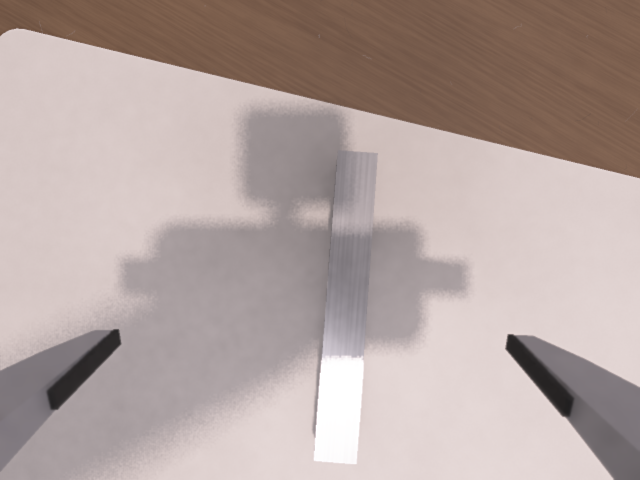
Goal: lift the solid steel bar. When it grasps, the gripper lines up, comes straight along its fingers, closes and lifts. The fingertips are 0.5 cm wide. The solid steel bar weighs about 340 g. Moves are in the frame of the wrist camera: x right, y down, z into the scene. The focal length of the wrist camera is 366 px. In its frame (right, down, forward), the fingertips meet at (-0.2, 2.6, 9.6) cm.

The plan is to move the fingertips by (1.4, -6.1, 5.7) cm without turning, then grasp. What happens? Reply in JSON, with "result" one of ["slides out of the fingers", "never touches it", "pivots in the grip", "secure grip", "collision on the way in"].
{"result": "never touches it"}

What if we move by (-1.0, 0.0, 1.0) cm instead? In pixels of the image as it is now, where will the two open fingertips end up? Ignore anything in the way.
(104, 325) and (453, 330)

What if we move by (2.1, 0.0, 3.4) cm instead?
(232, 311) and (516, 314)

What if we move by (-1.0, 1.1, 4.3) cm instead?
(155, 336) and (421, 340)

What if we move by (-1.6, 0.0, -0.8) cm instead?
(35, 345) and (456, 350)

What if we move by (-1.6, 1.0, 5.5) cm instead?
(155, 325) and (399, 327)

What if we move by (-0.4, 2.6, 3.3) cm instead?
(160, 384) and (447, 388)

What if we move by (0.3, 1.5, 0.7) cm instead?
(147, 383) and (504, 388)

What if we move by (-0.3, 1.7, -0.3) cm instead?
(102, 403) and (497, 409)
